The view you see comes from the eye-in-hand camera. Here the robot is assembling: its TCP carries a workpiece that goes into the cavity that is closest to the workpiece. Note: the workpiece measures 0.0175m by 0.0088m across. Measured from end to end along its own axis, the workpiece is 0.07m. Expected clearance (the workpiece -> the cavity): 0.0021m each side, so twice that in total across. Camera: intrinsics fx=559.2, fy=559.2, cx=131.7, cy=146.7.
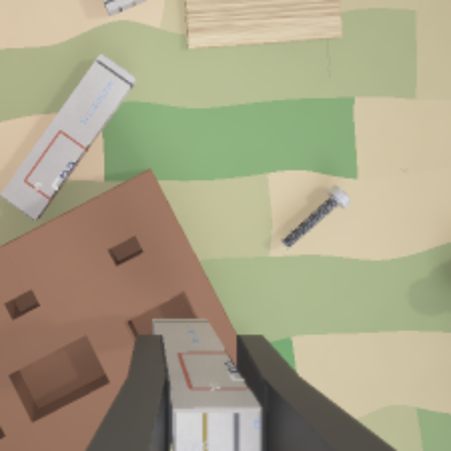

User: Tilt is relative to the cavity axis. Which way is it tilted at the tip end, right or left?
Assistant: left
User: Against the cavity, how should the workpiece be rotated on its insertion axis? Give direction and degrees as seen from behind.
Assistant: Anticlockwise 28°
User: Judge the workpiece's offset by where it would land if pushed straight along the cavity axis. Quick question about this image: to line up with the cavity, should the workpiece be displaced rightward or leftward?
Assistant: It should be displaced leftward.
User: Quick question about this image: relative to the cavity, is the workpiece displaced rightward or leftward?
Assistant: It's displaced rightward.
